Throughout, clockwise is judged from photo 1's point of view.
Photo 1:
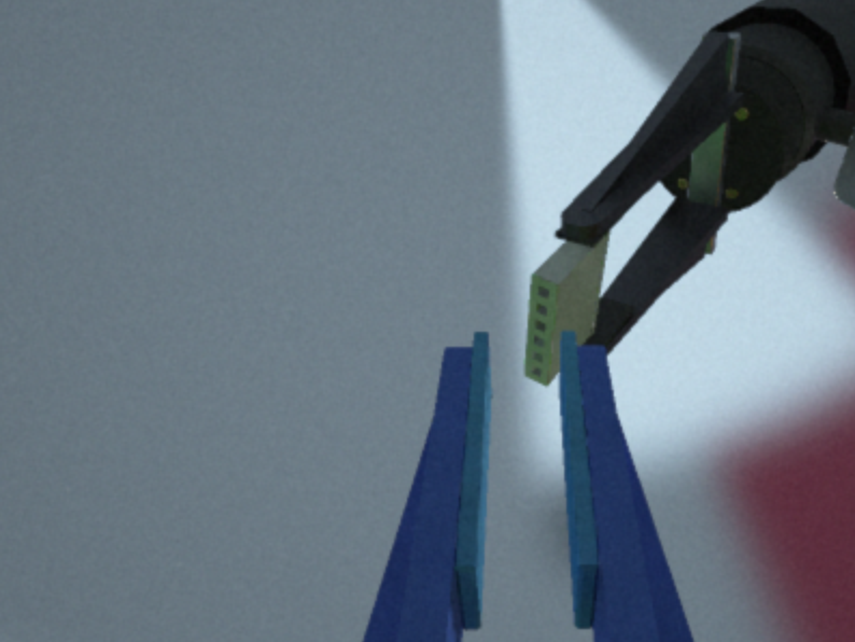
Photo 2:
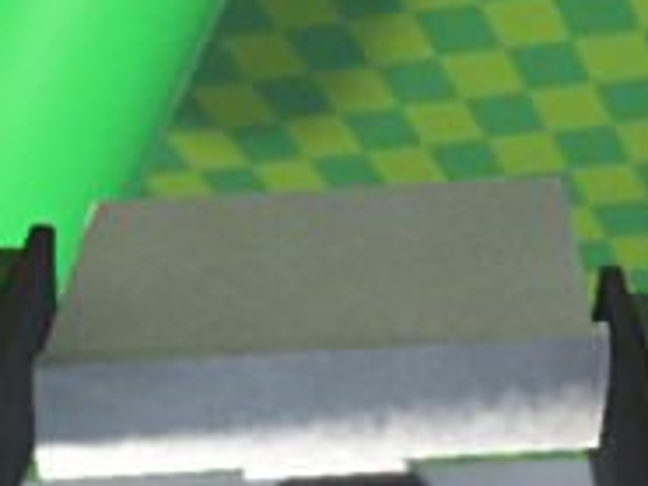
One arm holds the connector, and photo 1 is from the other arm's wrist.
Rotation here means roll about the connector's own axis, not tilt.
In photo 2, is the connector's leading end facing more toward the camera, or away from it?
away
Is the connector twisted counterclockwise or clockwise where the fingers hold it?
clockwise
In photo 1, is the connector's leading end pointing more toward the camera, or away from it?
toward
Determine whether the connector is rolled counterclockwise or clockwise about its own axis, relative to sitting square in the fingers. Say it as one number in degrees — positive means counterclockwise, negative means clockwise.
-8
